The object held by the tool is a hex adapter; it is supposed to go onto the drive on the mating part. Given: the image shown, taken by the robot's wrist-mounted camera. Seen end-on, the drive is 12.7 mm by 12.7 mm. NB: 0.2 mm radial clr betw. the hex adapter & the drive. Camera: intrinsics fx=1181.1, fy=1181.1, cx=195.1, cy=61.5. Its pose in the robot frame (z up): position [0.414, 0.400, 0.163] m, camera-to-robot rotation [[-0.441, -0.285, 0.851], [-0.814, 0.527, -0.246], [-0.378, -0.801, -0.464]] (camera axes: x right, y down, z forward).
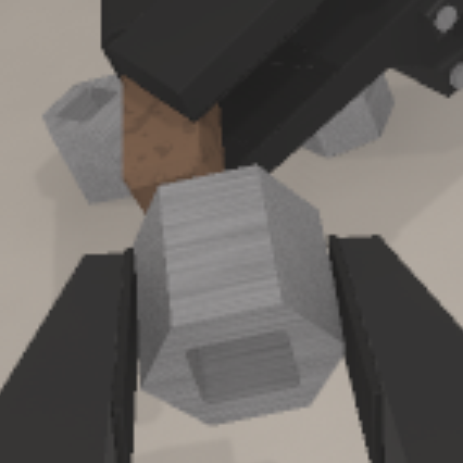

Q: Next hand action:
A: Tilt the hex adapter's back end 3° left, pivoting on its leading end. Twist it 9° counterclockwise, as seen from its back end. Shift the hex adapter 0.68 cm left and 0.35 cm away from the camera. Then push it straight on.
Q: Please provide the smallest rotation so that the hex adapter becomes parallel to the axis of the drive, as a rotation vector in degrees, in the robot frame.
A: [0, -1, -3]
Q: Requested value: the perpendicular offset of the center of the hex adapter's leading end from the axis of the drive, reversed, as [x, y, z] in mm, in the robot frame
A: [4.1, 6.4, -0.9]
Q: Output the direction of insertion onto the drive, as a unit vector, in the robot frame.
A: [0.83, -0.50, 0.23]
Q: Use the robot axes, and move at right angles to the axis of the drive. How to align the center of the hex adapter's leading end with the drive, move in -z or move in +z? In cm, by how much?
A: -z, 0.09 cm
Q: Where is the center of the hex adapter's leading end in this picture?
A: [223, 228]
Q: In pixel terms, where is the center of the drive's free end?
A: [175, 198]
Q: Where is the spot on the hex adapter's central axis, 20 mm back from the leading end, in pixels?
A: [241, 346]
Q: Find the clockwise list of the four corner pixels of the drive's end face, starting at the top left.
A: [129, 186], [196, 168], [220, 210], [155, 228]
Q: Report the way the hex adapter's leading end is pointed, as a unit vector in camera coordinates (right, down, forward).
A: [-0.09, -0.66, 0.74]
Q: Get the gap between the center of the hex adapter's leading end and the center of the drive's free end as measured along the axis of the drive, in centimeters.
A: 0.88 cm
